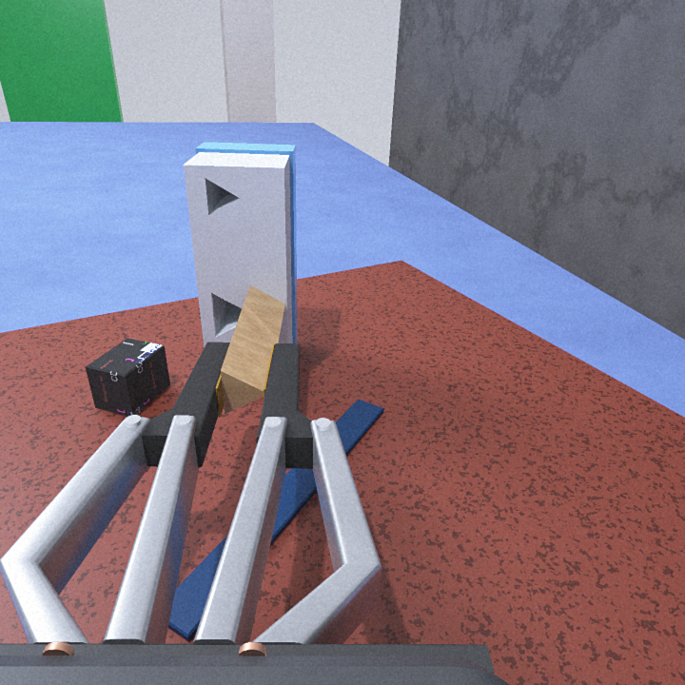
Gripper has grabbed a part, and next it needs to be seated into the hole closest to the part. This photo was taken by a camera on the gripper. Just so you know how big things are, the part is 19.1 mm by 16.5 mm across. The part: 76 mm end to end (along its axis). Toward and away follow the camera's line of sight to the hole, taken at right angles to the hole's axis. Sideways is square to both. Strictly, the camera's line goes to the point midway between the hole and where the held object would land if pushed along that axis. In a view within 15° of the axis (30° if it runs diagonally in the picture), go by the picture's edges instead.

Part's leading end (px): [262, 303]
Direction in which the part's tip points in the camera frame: [-0.02, -0.49, 0.87]
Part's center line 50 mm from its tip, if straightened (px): [248, 356]
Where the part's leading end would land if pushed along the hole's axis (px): [262, 303]
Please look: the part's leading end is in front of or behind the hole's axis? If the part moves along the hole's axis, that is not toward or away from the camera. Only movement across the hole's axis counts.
In front
